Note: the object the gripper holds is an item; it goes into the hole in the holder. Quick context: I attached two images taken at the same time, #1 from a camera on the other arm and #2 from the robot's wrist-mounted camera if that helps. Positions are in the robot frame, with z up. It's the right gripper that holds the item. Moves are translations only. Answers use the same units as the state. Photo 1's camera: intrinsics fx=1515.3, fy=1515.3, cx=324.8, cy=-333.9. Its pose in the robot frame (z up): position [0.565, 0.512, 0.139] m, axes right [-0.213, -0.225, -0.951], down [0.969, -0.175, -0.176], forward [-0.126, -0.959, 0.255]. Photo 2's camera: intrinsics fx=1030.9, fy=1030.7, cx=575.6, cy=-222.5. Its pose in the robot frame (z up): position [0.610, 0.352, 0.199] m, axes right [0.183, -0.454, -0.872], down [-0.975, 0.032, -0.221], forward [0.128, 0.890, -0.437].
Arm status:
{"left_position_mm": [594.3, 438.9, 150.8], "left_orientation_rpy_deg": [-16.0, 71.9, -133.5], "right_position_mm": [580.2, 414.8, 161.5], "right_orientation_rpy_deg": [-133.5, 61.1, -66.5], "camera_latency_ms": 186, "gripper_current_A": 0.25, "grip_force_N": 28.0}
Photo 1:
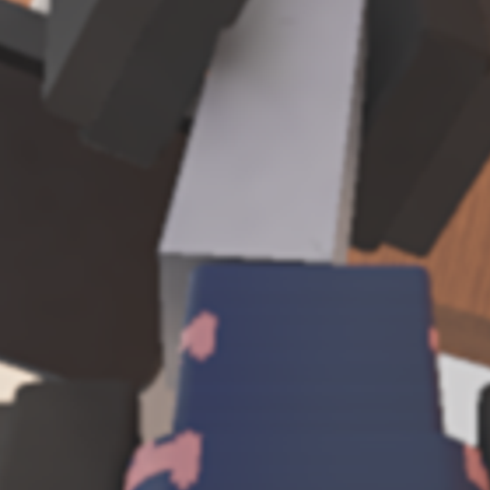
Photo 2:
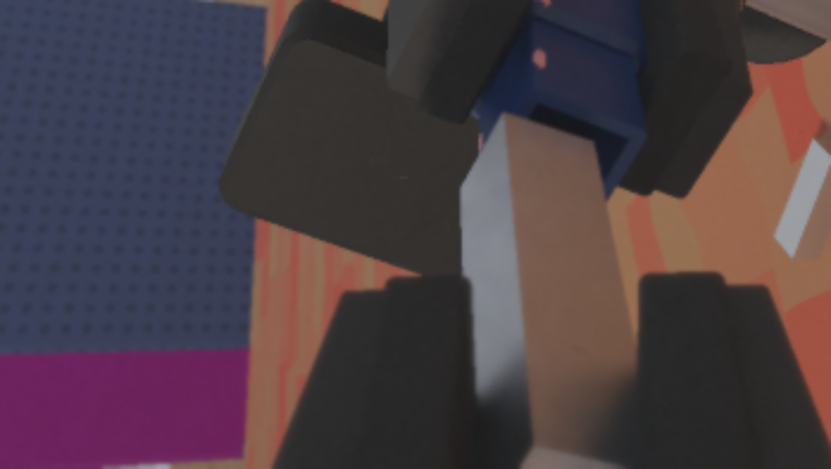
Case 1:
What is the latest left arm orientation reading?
[-16.0, 71.9, -133.5]

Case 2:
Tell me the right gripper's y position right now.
414.8

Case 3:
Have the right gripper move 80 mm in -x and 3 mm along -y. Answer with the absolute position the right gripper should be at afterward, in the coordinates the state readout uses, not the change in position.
[500.2, 411.8, 161.5]
